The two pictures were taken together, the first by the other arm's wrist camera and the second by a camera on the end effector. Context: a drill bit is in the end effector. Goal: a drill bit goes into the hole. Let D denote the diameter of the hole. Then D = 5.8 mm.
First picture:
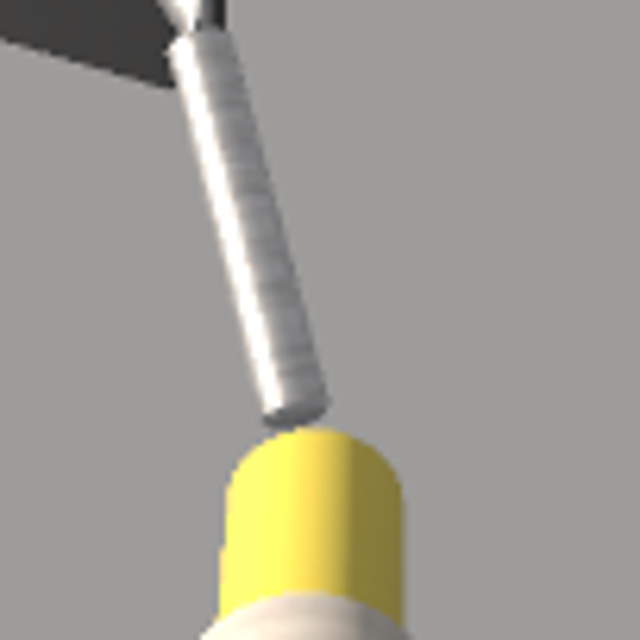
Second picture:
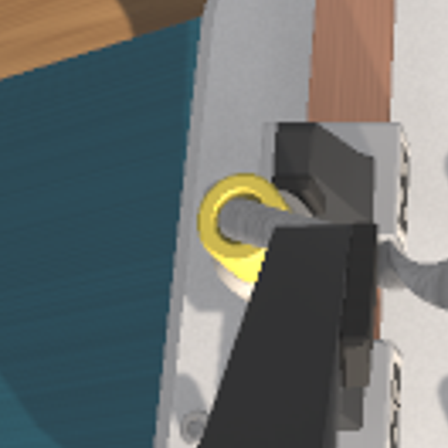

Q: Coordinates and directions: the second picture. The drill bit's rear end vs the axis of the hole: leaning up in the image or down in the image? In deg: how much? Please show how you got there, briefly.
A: Leading end at [235, 217]
30 mm back along its center line: [379, 262]
If it were straight, that would be at [175, 153]
The difference has a component of 93.2 px down in the image
At about 11.5 px/mm, that's 93.2 / 11.5 = 8.1 mm
Its rear end leans asin(8.1 / 30) = 16° that way, so its leading end points up in the image
Answer: down, 16°
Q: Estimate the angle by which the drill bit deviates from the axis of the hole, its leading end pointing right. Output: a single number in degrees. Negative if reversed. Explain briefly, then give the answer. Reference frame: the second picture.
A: Leading end at [235, 217]
30 mm back along its center line: [379, 262]
If it were straight, that would be at [175, 153]
The difference has a component of 199.3 px right
At about 11.07 px/mm, that's 199.3 / 11.07 = 18.0 mm
Its rear end leans asin(18.0 / 30) = 37° that way, so its leading end points left
Answer: -37
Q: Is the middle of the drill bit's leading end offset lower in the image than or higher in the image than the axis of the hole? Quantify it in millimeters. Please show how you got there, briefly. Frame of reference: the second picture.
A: Leading end at [235, 217], hole at [240, 216]
Gap along the axis ≈ 6.5 mm
Pushed straight in, it lands at [245, 228]
Its miss has a component of 12.2 px down in the image
Scale that way ≈ 9.35 px/mm
Offset = 12.2 / 9.35 = 1.3 mm
Answer: lower, 1.3 mm
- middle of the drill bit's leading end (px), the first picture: [297, 419]
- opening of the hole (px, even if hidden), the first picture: [316, 498]
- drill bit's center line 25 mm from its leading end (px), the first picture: [199, 41]
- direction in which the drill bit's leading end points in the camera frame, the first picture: [0.27, 0.85, -0.46]
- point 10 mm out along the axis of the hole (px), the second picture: [223, 198]
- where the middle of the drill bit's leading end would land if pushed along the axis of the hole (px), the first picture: [293, 487]
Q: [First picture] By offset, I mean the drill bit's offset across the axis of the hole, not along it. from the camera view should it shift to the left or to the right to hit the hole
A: to the right
